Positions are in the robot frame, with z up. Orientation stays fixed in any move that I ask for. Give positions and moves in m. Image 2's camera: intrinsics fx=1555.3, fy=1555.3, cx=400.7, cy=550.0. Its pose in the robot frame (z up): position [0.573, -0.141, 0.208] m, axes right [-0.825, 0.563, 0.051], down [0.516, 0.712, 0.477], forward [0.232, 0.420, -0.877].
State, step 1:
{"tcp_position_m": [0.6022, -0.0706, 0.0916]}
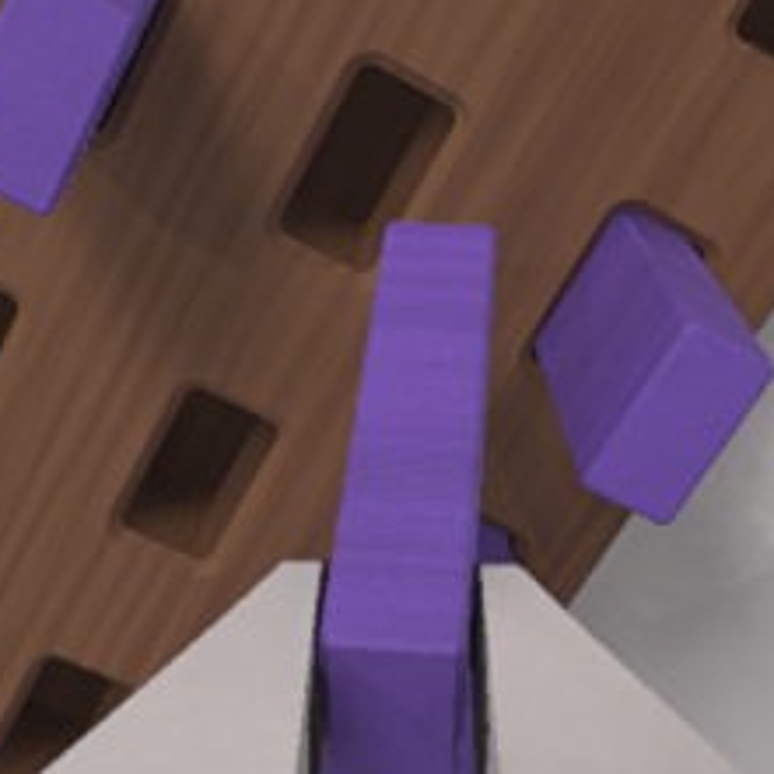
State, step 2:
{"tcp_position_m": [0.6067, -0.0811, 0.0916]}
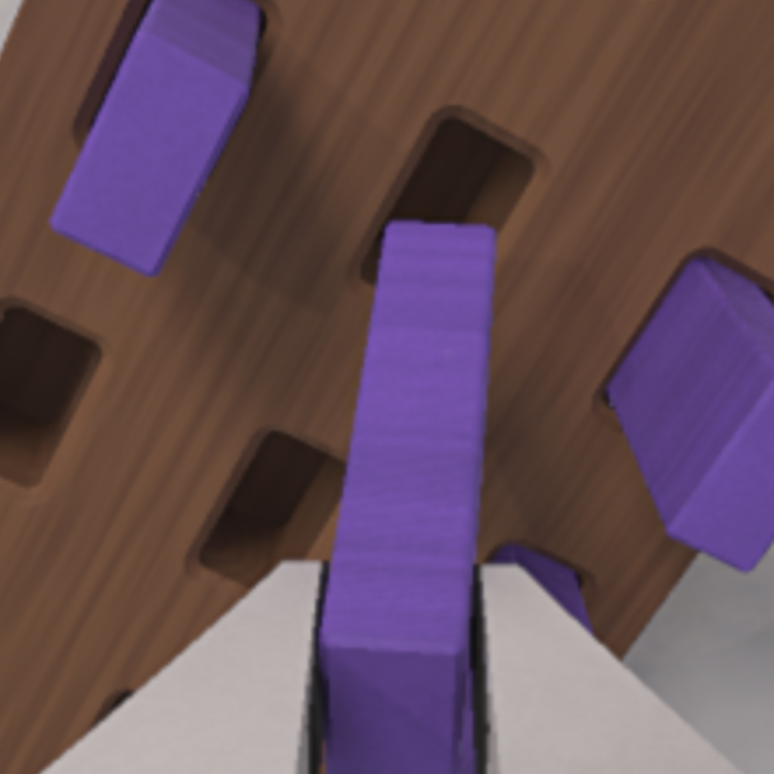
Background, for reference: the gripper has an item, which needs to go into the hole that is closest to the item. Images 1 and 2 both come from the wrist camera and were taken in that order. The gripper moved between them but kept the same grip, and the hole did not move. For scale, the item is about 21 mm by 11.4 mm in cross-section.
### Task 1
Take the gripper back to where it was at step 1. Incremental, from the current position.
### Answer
[-0.0045, 0.0105, 0.0000]
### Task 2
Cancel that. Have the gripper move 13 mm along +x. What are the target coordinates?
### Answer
[0.6197, -0.0811, 0.0916]
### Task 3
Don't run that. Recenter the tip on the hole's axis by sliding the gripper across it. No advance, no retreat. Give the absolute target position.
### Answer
[0.6036, -0.0810, 0.0916]
